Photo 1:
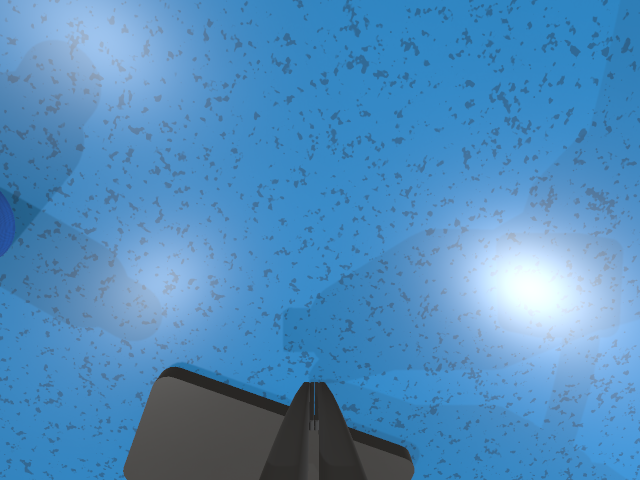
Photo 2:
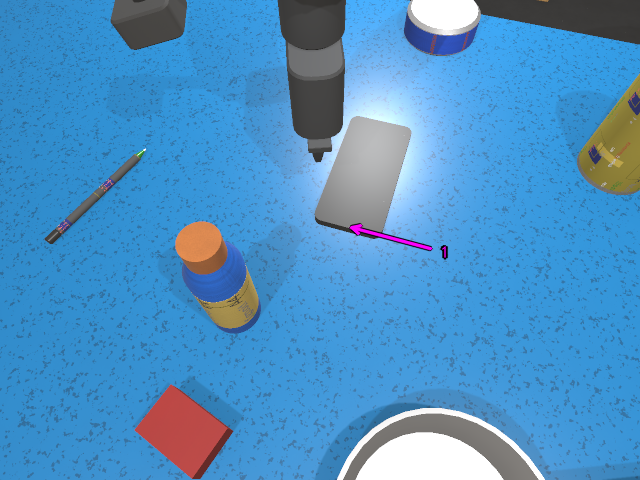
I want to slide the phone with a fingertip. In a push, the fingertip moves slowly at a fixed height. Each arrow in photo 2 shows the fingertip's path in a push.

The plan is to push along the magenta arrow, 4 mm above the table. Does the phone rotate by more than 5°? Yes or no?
Yes

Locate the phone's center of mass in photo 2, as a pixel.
(365, 173)
